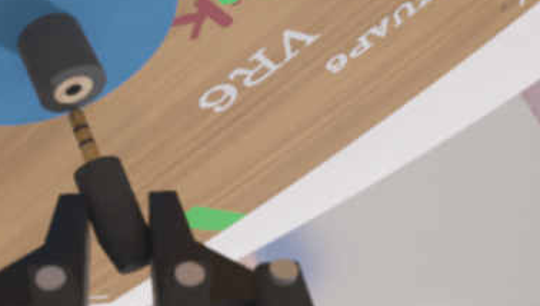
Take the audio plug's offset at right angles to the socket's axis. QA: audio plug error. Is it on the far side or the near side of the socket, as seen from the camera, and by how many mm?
Far side, 7.5 mm

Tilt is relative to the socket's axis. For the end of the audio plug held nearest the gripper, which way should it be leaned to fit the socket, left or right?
right

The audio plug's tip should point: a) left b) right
a

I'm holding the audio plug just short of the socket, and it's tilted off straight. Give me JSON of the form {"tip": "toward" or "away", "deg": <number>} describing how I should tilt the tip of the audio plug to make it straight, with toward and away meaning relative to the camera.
{"tip": "away", "deg": 2}

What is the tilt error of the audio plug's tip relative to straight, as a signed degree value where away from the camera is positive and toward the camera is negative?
-2°
